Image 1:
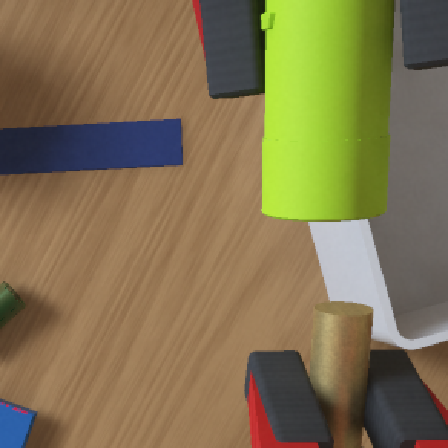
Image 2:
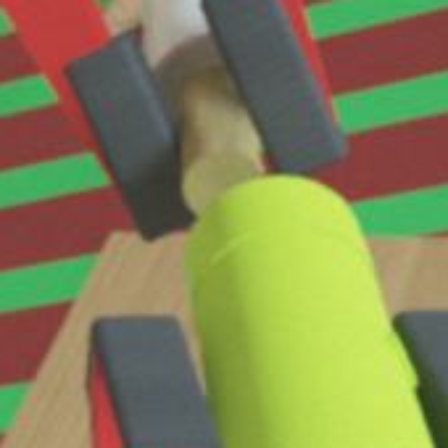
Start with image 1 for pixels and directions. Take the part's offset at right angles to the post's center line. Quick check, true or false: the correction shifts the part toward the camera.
True
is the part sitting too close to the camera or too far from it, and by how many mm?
too far from the camera, 1.4 mm
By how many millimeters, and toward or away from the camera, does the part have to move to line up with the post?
1.4 mm toward the camera.
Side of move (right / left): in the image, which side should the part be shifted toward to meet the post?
Right
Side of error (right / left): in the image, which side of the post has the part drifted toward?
Left
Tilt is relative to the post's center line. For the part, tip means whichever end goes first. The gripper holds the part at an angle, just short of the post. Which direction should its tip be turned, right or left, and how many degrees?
Left, 2.2 degrees
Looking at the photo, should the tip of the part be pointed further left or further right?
It should be pointed further left.
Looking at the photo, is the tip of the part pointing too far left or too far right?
It's pointing too far right.
